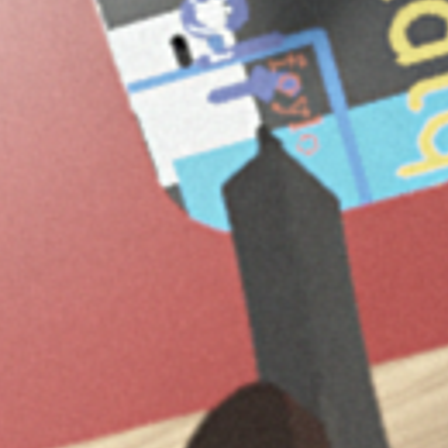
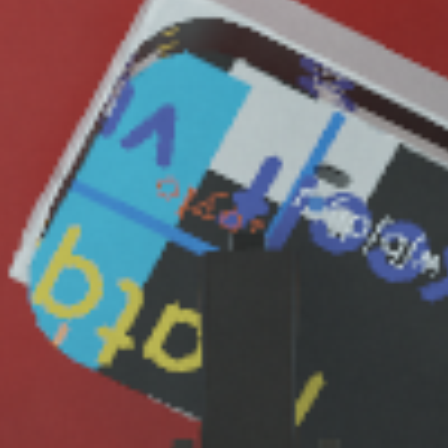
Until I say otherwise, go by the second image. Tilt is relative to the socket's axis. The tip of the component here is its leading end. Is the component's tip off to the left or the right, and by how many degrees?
The left, 2°
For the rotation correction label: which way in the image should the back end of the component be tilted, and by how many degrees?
Left, 2°
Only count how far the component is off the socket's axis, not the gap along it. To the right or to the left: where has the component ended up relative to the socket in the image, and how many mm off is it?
To the left, 8.9 mm
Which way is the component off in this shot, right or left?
It's off to the left.
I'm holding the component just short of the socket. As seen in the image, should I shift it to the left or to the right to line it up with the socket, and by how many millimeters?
To the right, 8.9 mm
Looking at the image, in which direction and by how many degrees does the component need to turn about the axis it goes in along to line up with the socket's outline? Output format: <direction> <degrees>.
clockwise 28
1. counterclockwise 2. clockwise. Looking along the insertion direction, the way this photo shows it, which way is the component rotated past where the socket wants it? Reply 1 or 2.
1
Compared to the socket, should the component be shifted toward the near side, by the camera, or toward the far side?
Toward the near side, 3.2 mm.
